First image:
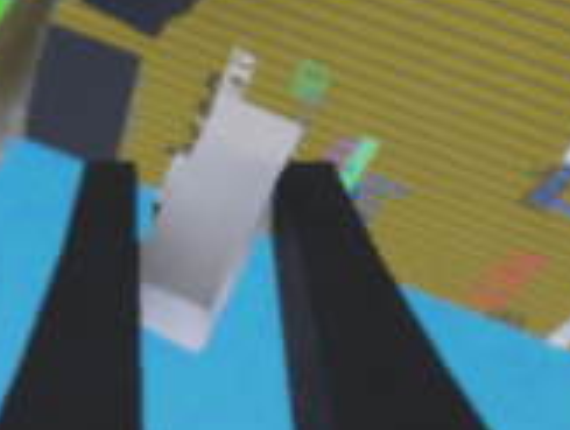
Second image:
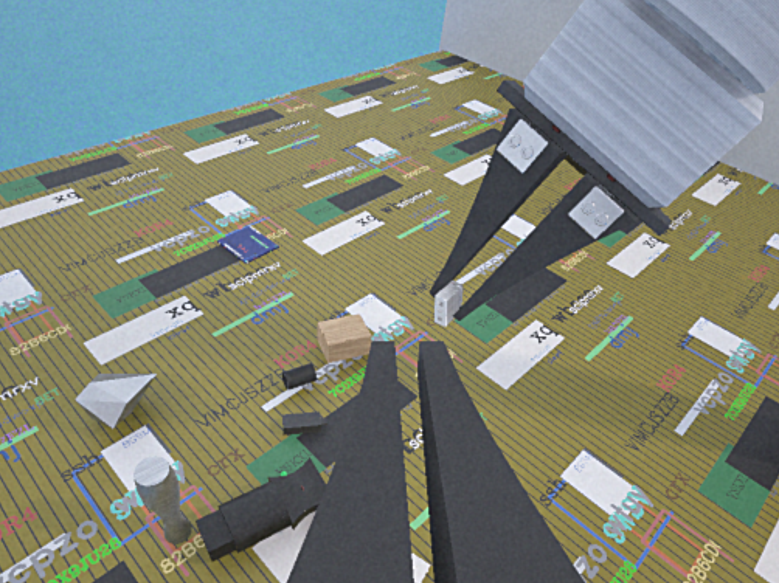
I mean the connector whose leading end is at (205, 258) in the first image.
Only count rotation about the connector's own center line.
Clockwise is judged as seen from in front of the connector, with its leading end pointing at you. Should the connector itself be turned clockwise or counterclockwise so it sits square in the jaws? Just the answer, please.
Clockwise
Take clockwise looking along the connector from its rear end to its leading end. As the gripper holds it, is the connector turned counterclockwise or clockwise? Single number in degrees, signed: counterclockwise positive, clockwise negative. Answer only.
-27
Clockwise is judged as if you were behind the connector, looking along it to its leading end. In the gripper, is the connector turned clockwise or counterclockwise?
Clockwise
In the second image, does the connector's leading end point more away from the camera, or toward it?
Toward
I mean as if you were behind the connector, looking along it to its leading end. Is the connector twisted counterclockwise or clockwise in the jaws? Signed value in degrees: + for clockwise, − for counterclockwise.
27
